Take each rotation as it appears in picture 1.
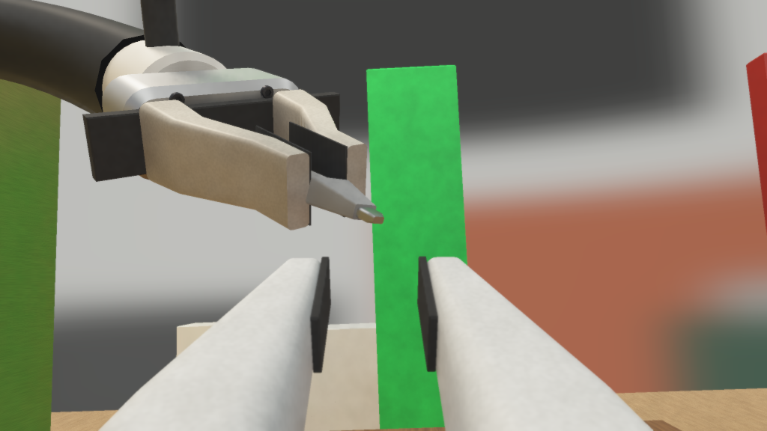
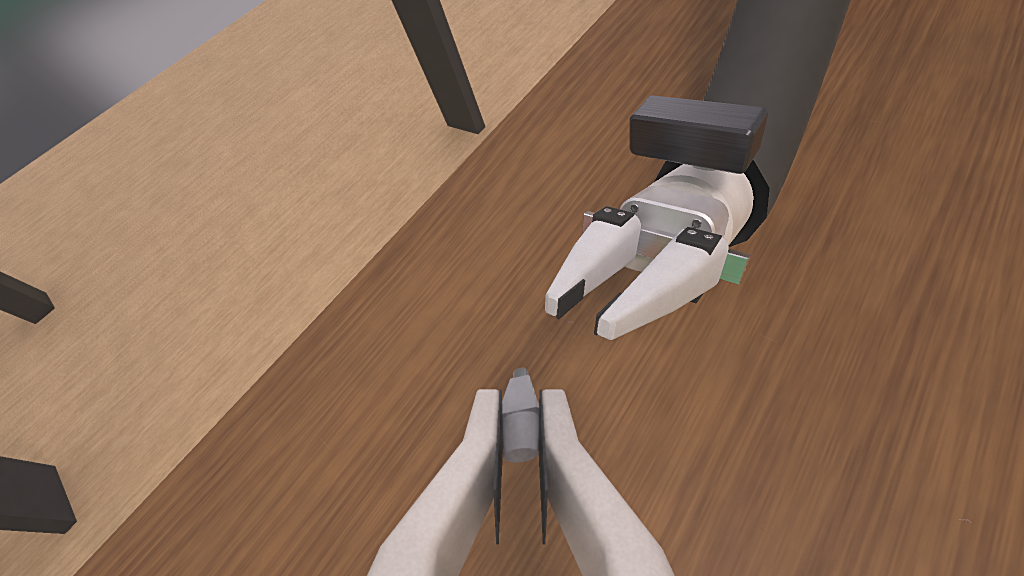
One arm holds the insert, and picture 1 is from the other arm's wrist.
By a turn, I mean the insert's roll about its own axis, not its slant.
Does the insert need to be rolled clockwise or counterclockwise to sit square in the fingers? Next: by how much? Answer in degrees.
Counterclockwise, 15°

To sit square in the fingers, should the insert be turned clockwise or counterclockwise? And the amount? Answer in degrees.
Counterclockwise, 15°
